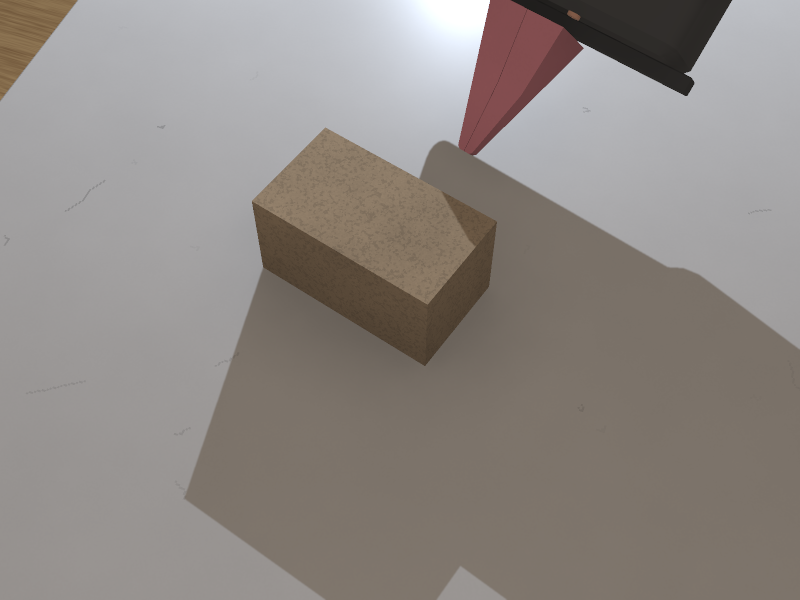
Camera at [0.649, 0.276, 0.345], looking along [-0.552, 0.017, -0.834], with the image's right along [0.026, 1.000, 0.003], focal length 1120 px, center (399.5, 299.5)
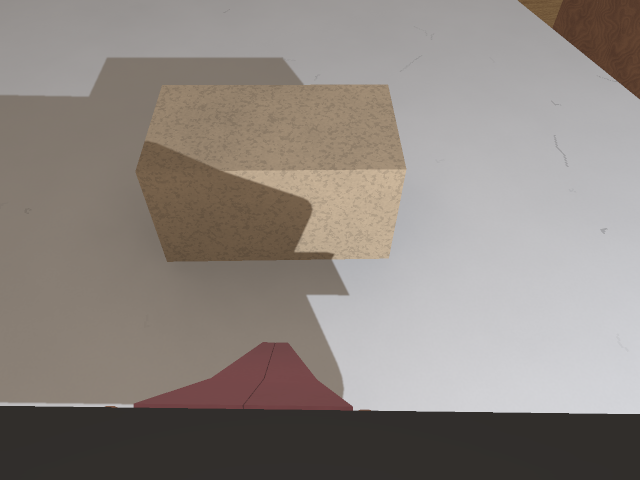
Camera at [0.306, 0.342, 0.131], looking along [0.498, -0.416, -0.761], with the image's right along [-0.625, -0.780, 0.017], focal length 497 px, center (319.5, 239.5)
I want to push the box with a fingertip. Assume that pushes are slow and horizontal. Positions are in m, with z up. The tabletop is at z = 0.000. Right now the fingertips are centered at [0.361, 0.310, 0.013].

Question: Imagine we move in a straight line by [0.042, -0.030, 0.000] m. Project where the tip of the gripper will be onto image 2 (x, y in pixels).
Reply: [277, 208]

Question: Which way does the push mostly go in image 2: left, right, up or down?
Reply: up

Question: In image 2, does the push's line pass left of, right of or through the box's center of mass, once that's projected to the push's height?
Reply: Through it

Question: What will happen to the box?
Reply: It slides along with almost no turn.
